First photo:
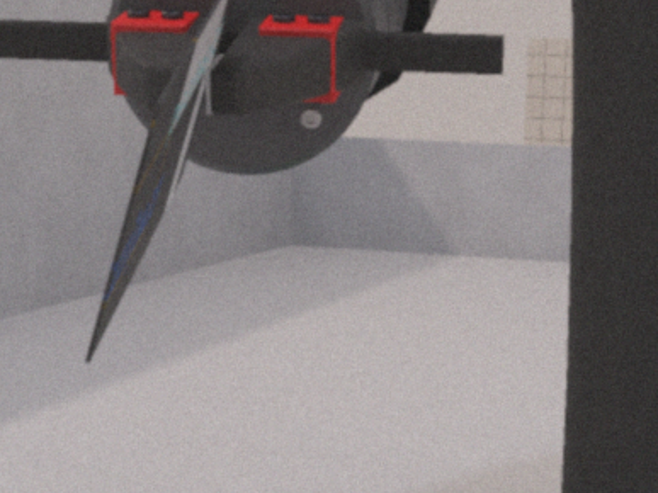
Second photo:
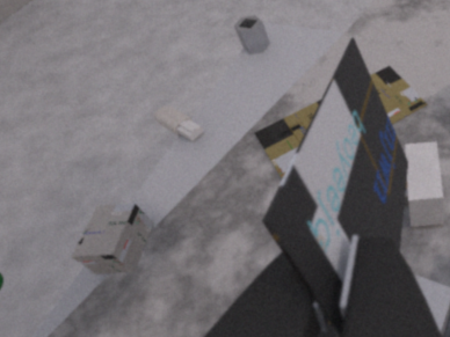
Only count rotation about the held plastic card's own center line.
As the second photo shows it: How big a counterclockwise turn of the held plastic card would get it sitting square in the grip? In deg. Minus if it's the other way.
-18
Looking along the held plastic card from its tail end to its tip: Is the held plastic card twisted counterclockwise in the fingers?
yes
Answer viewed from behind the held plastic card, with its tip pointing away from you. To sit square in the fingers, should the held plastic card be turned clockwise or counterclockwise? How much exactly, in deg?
clockwise, 18°
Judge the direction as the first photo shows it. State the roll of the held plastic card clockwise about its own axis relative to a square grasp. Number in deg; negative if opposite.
18
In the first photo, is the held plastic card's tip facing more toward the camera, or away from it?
toward
